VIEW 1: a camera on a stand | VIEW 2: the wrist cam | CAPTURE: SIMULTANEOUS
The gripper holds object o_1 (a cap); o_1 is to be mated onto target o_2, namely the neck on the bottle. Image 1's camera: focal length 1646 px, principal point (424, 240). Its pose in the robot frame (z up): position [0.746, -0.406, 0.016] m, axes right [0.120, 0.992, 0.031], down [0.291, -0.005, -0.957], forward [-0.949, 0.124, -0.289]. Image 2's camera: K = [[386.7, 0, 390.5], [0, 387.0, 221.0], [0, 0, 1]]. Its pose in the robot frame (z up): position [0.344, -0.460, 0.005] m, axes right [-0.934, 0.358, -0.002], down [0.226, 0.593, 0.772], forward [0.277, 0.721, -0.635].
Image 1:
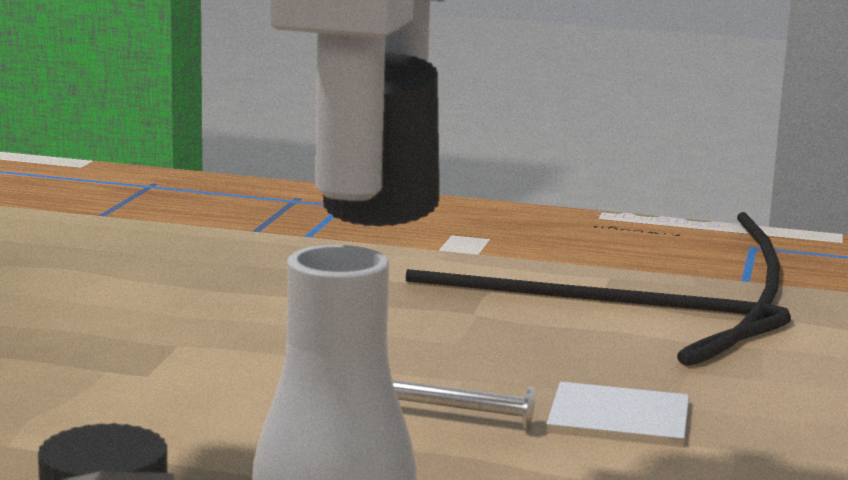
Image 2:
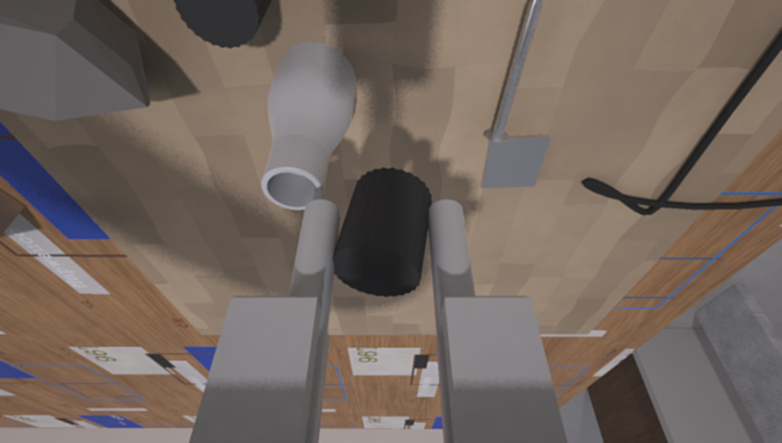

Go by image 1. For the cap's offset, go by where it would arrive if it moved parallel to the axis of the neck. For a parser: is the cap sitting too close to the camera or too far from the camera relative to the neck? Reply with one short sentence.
It is too far from the camera.
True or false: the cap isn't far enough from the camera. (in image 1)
False
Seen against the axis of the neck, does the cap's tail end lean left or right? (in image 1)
Left
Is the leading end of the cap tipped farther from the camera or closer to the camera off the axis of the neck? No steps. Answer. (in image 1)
Farther
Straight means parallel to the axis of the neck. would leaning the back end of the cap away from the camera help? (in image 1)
yes
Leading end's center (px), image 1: (381, 201)
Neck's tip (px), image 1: (338, 259)
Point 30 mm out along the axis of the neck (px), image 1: (340, 121)
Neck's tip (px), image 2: (292, 190)
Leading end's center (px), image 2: (393, 196)
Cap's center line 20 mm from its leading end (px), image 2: (382, 242)
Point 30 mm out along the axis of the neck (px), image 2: (276, 261)
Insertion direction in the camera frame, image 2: [0.00, -0.77, 0.64]
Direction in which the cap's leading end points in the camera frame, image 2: [0.17, -0.76, 0.63]
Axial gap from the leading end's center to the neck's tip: 3.4 mm
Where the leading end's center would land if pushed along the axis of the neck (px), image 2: (393, 189)
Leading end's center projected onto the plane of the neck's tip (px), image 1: (381, 215)
